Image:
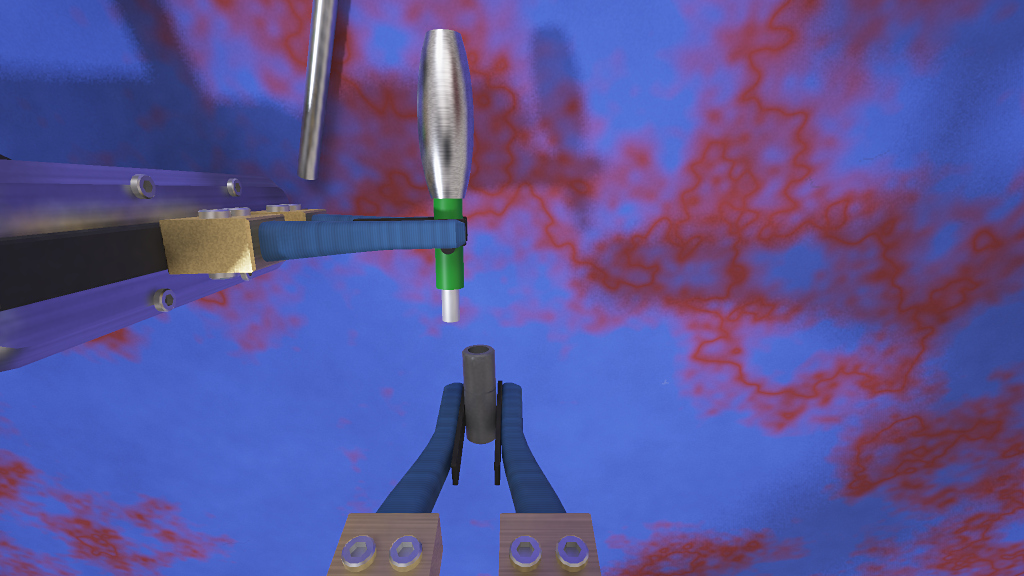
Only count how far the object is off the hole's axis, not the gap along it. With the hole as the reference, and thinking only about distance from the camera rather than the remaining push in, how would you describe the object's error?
Further from the camera than the target
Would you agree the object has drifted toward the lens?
No
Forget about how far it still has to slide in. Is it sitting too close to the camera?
No
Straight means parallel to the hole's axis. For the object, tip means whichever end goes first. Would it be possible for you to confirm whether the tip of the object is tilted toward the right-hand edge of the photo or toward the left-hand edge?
It is tilted toward the left-hand edge.
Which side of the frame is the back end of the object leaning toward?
Right
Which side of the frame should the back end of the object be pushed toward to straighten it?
Left
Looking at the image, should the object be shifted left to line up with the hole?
No
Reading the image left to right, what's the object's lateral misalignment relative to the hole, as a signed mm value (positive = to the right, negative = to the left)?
-7 mm
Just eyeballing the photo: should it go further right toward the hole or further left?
It should go further right.
